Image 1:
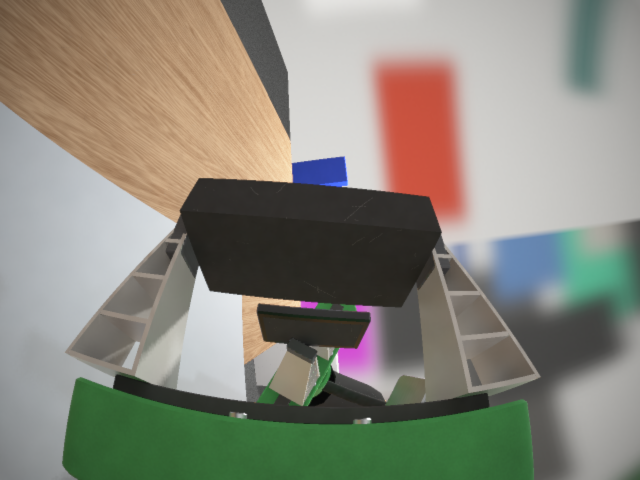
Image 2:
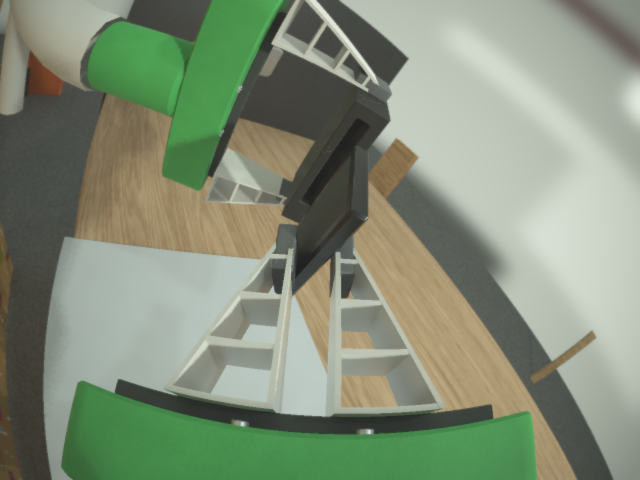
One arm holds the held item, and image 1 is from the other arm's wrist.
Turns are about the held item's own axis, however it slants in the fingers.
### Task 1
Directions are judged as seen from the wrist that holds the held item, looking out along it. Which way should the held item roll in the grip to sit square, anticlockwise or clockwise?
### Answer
anticlockwise
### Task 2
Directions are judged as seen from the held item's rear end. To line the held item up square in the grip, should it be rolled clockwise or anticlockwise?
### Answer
anticlockwise
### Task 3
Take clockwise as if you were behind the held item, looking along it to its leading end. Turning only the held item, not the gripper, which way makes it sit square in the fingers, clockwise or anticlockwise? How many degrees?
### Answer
anticlockwise, 24.8°
